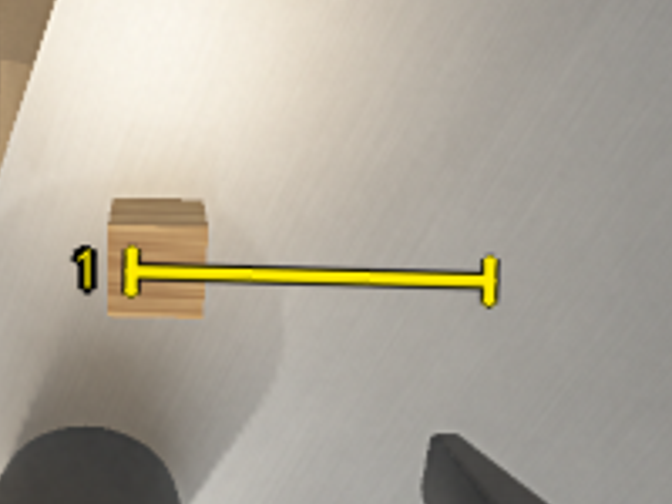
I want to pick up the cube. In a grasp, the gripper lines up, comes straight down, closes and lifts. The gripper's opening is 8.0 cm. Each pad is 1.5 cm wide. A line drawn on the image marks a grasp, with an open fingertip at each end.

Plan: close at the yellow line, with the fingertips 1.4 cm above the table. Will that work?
No.
